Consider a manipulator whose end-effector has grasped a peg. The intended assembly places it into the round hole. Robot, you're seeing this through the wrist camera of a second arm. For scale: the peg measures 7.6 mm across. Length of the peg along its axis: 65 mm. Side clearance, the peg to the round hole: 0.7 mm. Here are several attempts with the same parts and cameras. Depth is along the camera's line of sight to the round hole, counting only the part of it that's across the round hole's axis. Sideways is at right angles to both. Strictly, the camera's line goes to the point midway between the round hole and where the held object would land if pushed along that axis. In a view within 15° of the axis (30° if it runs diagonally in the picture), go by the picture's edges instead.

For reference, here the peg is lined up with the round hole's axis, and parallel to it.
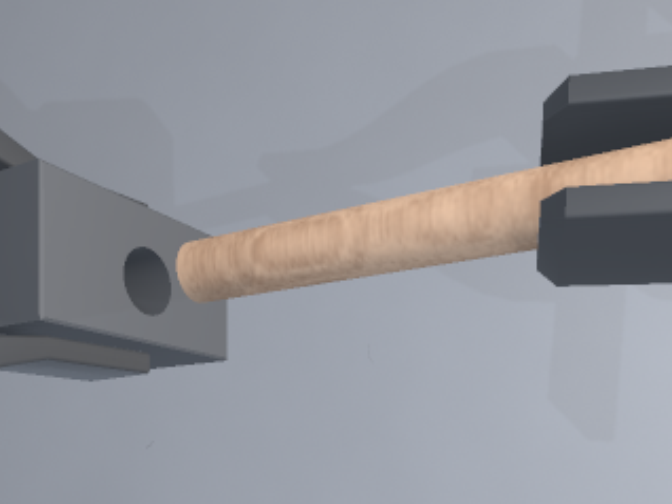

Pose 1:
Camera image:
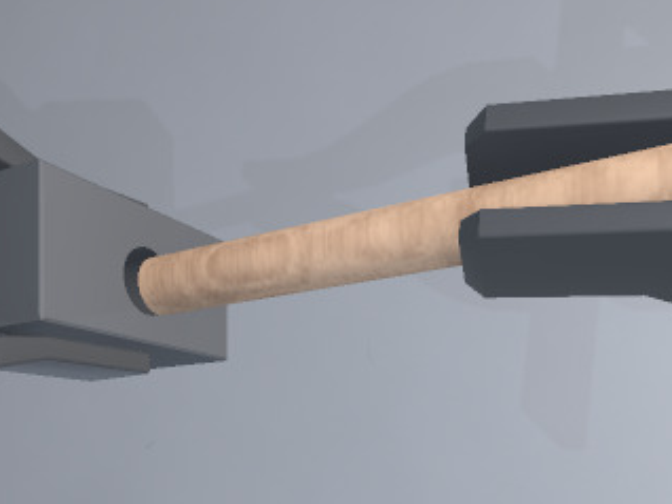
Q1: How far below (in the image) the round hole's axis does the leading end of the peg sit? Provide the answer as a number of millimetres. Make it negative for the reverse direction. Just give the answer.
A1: 0.9

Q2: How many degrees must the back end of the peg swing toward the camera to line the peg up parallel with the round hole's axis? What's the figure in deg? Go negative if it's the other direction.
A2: 0.6

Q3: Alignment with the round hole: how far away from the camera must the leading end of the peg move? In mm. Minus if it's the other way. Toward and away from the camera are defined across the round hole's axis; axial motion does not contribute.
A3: -1.5

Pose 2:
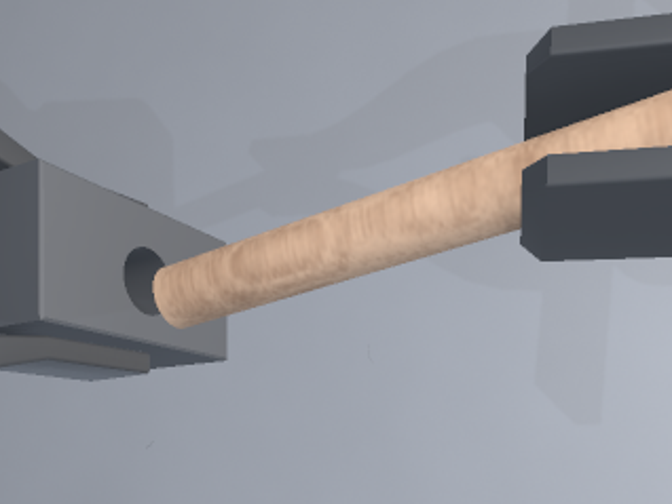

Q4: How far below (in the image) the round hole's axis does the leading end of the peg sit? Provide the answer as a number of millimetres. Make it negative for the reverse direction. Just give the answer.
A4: 2.5

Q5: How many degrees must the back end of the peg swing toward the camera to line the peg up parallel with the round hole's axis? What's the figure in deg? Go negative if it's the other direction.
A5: 3.8

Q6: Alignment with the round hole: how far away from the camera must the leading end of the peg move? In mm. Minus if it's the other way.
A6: 4.6

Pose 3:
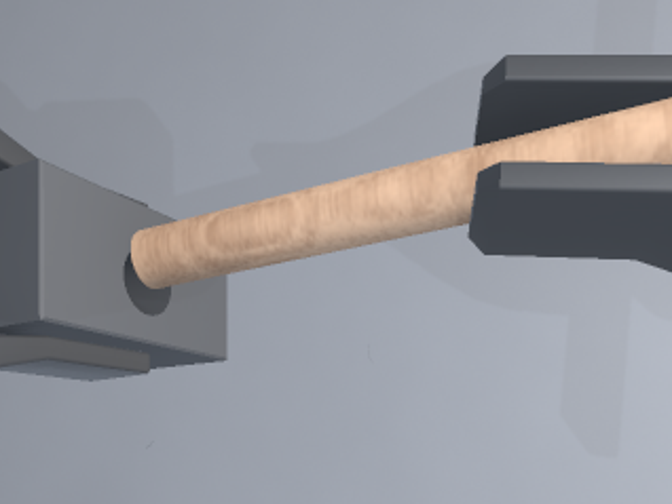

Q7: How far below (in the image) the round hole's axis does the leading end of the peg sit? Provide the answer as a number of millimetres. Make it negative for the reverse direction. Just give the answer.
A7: -2.7

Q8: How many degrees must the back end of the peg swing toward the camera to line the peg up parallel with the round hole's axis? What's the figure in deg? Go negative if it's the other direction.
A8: 6.9

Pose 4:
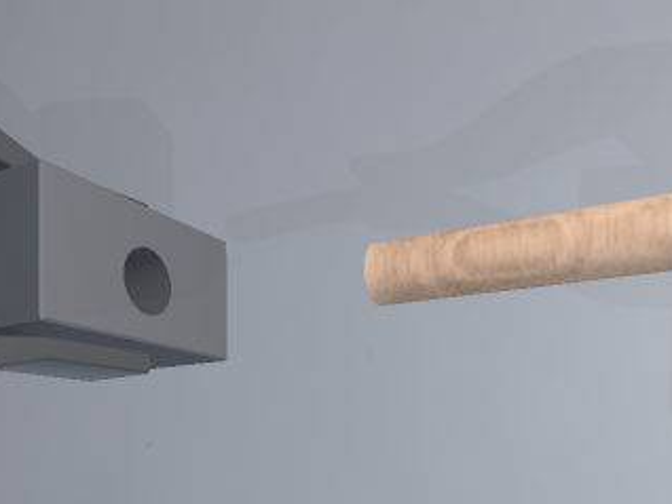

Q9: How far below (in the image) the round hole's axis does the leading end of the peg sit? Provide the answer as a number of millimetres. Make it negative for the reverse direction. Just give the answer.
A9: 4.0

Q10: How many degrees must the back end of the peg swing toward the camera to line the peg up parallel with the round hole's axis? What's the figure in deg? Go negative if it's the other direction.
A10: -0.5

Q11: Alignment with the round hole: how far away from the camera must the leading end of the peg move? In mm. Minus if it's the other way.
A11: -8.6

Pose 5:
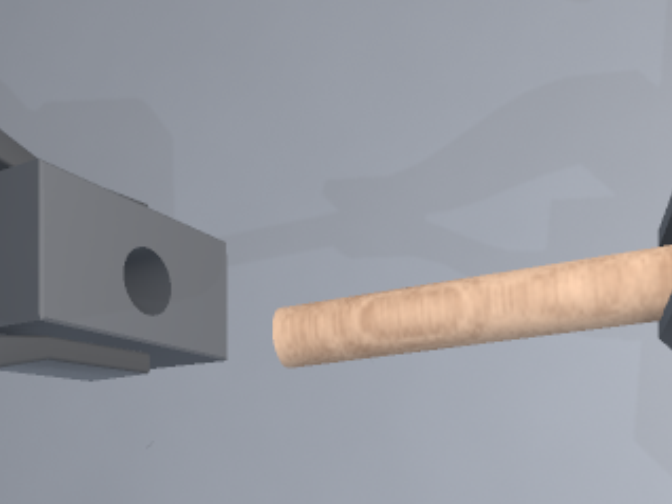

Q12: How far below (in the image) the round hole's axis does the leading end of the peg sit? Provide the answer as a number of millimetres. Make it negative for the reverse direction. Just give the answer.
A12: 9.6

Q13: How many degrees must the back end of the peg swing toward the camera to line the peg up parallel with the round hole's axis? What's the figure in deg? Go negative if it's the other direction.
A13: 9.0

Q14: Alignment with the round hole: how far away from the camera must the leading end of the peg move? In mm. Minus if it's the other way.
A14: -2.5

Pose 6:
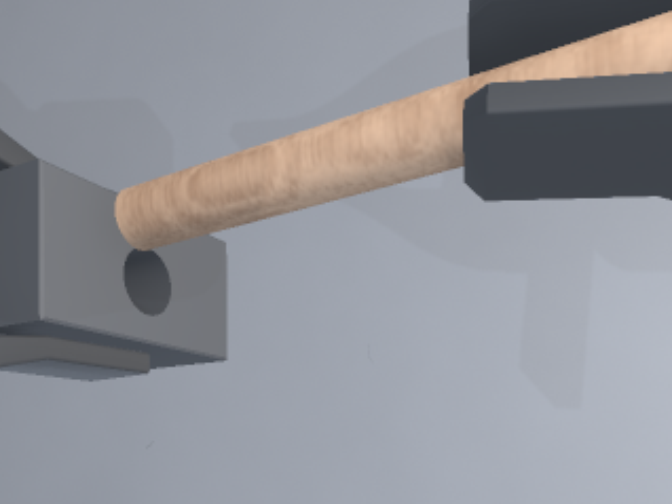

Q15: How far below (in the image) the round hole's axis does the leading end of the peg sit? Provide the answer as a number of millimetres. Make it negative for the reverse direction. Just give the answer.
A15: -7.7

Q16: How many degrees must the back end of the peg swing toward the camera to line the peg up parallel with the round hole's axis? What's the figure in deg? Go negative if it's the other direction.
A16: 1.3

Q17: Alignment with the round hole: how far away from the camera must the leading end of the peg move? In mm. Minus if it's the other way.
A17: 1.8

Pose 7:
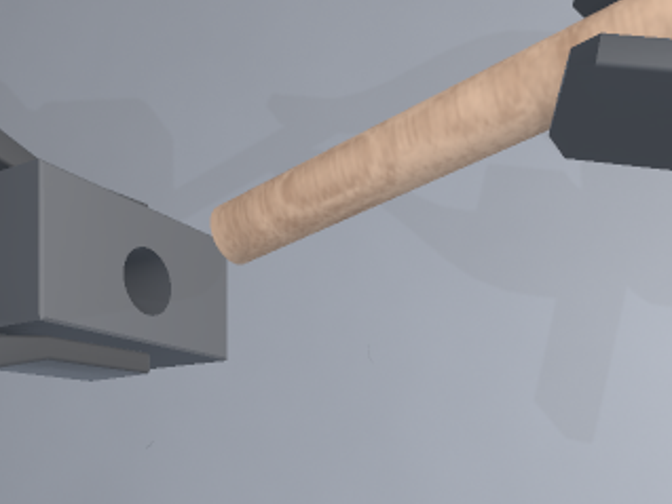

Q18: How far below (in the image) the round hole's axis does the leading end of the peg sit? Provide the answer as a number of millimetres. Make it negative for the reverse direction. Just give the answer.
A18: -3.6

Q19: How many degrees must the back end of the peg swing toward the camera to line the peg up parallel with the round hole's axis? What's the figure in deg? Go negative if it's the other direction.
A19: -1.5

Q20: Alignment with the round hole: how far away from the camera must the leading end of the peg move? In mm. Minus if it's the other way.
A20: -3.4
